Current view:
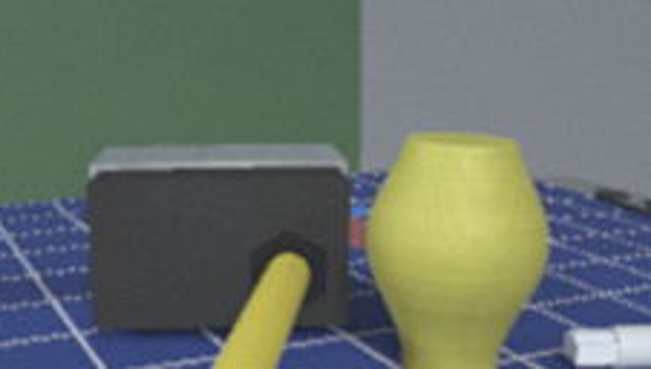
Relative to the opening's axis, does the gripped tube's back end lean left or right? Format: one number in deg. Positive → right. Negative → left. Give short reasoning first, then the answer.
Leading end at (288, 274)
50 mm back along its center line: (264, 325)
If it were straight, that would be at (302, 324)
The difference has a component of 36.4 px left
At about 3.69 px/mm, that's 36.4 / 3.69 = 9.9 mm
Its back end leans asin(9.9 / 50) = 11° that way, so its leading end points right
Answer: -11
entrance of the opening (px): (288, 272)
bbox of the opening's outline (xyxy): [264, 249, 312, 296]
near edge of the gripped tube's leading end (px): (283, 254)
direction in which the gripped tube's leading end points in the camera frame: [0.20, -0.35, 0.92]
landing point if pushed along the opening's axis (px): (286, 267)
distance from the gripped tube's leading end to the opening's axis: 2.0 mm
